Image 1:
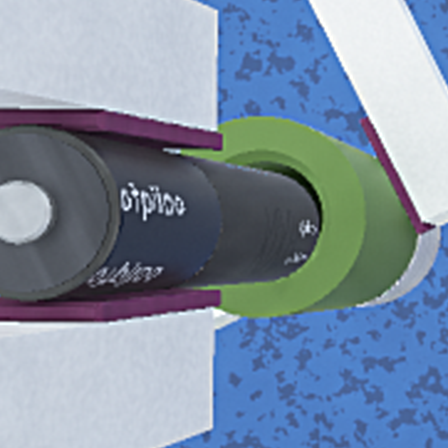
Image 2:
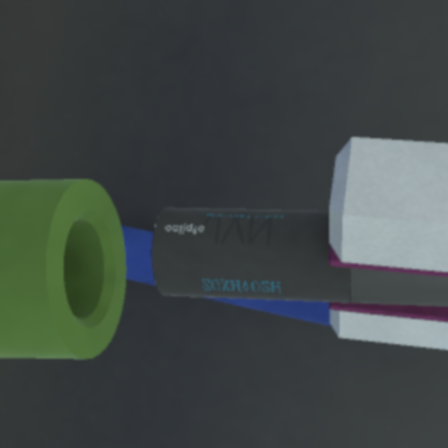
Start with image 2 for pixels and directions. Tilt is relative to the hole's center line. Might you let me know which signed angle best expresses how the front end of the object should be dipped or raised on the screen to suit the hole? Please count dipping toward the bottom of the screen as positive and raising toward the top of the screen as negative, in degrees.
+1.9°

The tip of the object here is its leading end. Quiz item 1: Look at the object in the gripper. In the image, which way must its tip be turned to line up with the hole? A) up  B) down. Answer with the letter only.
B

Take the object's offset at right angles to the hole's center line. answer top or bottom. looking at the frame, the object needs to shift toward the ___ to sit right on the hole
bottom

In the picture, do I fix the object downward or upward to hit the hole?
Fix it downward in the picture.

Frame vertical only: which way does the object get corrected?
Toward the bottom

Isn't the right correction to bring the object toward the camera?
Yes

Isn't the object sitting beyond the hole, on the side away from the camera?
Yes
